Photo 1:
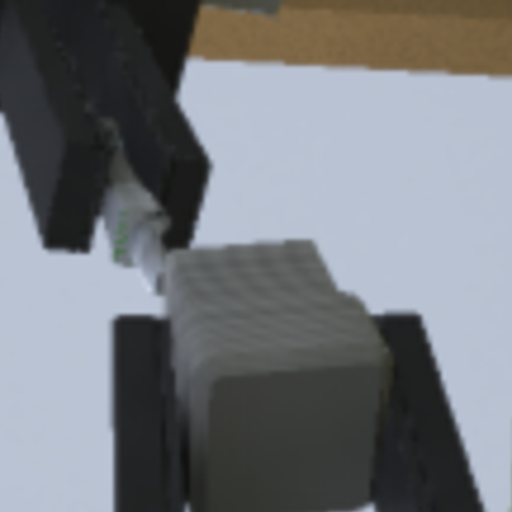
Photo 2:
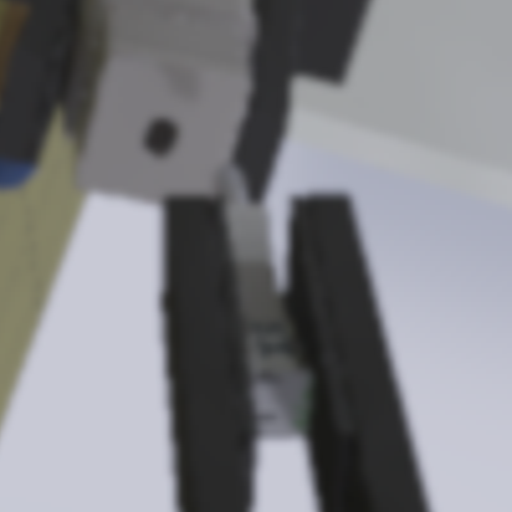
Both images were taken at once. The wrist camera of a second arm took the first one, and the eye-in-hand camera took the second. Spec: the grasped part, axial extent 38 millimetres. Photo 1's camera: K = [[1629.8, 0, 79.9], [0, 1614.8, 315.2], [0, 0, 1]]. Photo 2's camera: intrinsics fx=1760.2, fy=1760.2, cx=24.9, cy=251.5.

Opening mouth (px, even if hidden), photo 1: [237, 312]
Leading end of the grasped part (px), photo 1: [164, 283]
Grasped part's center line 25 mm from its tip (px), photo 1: [114, 187]
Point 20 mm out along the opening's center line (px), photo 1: [200, 222]
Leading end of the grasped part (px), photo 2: [225, 176]
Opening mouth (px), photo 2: [160, 137]
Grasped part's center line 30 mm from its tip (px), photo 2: [265, 352]
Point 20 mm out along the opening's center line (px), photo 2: [167, 233]
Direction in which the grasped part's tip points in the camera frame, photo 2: [-0.03, -0.57, 0.82]
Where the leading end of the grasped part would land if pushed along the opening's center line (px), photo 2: [221, 147]
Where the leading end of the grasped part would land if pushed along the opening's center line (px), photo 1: [175, 315]
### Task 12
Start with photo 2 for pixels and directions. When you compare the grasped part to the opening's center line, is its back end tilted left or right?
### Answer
Right
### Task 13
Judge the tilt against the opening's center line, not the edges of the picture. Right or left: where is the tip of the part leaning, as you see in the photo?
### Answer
left
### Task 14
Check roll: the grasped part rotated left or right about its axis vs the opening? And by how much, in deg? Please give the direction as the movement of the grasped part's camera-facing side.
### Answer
Can't tell exactly from this view: probably between 21.0° left and 10.0° right. I'd look again from closer, or from another side.
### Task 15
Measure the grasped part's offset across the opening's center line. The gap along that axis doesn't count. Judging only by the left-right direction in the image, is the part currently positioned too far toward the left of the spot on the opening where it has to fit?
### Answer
No
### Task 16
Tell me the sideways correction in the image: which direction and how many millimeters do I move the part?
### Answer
Left, 6.4 mm
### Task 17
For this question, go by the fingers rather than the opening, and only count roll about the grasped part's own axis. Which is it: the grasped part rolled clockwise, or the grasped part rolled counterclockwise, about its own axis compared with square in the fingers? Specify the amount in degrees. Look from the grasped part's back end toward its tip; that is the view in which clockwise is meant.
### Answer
Can't tell exactly from this view: somewhere between 29.0° clockwise and 3.0° counterclockwise. I'd look again from closer, or from another side.
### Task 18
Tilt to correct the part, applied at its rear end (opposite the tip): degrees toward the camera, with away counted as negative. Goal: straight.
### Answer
3.3°
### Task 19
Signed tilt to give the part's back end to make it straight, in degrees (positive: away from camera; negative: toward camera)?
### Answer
-3.3°
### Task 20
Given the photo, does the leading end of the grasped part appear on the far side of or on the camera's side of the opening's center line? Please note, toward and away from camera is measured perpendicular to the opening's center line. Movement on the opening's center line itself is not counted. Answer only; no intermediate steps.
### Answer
Far side
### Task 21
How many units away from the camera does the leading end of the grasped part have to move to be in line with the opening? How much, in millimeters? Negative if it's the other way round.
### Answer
-2.0
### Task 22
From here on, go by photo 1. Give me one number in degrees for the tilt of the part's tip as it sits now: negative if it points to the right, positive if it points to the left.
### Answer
-4.4°
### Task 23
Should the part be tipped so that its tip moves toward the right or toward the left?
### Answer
Its tip should move toward the left.
